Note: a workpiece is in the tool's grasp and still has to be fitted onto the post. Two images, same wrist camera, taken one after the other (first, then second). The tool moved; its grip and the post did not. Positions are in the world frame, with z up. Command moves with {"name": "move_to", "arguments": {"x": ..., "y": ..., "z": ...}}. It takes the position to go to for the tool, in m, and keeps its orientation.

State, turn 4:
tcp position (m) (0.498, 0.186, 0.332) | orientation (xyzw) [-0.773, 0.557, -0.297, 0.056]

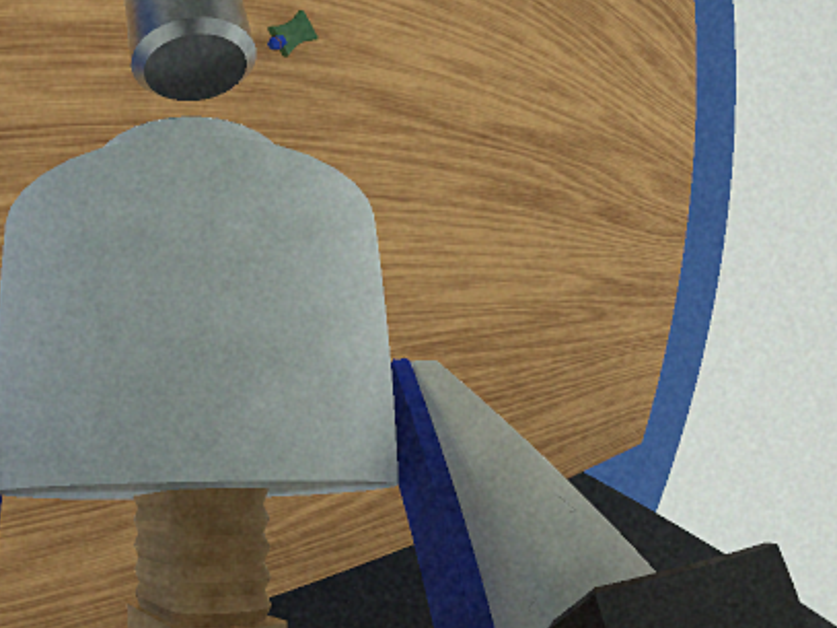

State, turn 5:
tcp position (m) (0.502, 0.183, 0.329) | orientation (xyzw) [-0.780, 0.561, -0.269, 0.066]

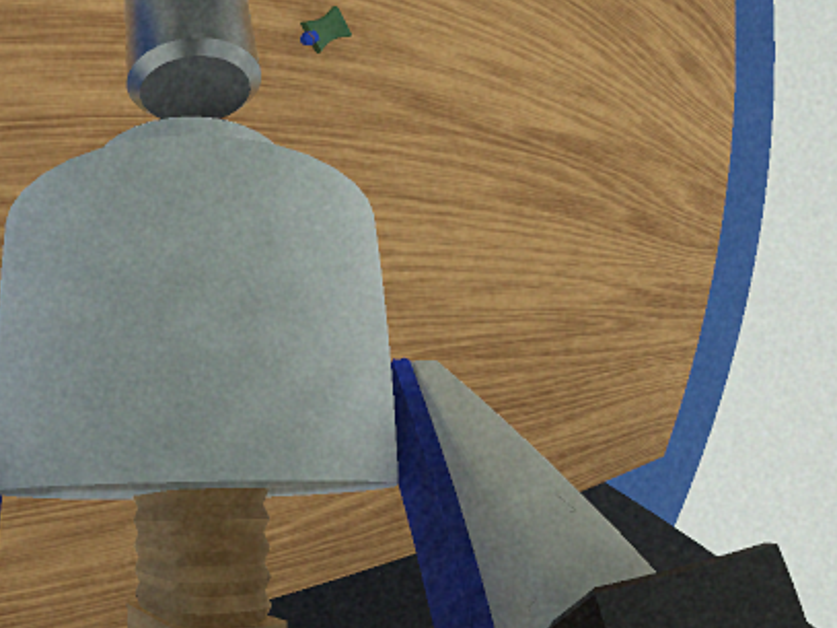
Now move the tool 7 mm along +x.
{"name": "move_to", "arguments": {"x": 0.509, "y": 0.183, "z": 0.329}}
